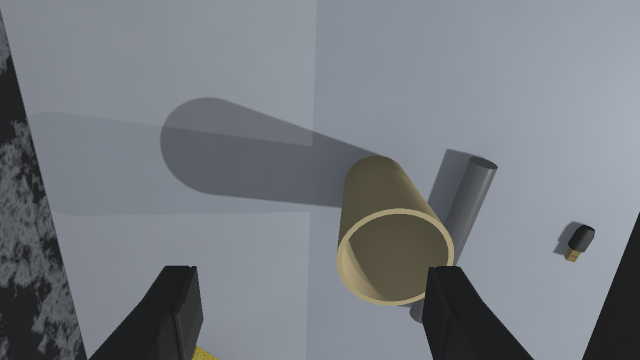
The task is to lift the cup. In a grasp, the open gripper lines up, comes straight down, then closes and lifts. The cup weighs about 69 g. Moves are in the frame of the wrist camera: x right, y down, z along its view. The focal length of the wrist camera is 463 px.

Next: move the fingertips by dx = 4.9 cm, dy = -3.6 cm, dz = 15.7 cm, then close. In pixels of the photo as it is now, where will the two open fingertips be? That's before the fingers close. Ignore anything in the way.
(334, 182) and (444, 183)

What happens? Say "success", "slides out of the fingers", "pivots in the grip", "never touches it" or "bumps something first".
slides out of the fingers

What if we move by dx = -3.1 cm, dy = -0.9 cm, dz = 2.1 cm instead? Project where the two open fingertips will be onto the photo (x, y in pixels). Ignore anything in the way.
(131, 254) and (329, 255)

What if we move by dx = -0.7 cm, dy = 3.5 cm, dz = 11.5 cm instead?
(240, 304) and (368, 304)

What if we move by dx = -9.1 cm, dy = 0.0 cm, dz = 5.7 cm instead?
(31, 262) and (195, 262)

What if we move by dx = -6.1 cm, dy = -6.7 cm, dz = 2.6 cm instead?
(59, 102) and (252, 103)

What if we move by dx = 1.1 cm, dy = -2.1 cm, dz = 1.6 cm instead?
(243, 224) and (445, 224)

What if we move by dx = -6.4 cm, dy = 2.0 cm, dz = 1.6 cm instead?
(36, 336) and (240, 336)

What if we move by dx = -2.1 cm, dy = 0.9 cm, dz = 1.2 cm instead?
(151, 310) and (359, 311)
